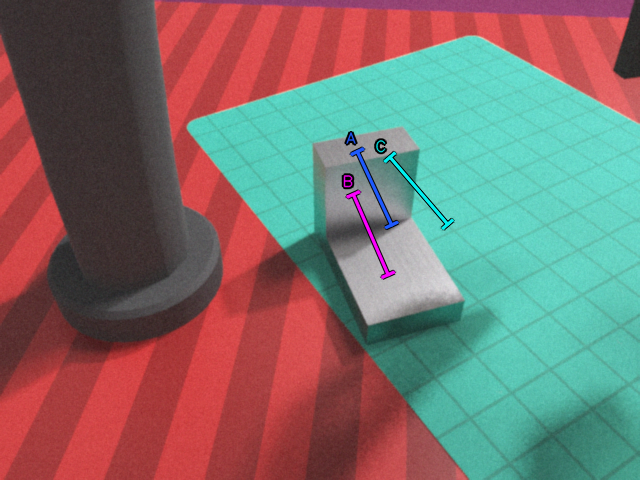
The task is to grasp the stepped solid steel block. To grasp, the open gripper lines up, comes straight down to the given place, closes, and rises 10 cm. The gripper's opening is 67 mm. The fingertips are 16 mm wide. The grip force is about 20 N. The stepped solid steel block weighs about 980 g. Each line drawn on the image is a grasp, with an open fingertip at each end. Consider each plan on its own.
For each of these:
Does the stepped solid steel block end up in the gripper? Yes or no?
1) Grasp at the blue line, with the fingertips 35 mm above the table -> Yes
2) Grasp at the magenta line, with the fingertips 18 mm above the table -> Yes
